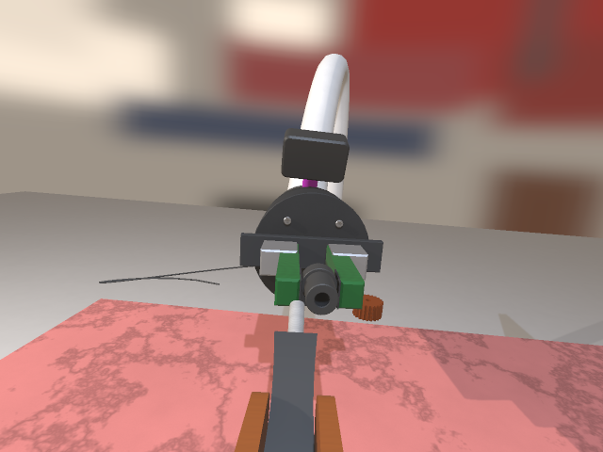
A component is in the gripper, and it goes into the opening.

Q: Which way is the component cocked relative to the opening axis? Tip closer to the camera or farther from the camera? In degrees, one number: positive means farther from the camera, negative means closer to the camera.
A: -28
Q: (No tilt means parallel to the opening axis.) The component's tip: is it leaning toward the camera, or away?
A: toward
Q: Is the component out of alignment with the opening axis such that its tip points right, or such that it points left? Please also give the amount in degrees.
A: 6° right
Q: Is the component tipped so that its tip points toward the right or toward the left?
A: Its tip points toward the right.
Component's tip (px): (297, 304)
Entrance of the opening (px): (322, 300)
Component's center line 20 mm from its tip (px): (294, 351)
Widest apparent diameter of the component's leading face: 15 px
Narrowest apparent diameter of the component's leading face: 9 px
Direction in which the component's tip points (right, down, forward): [0.01, -0.64, 0.77]
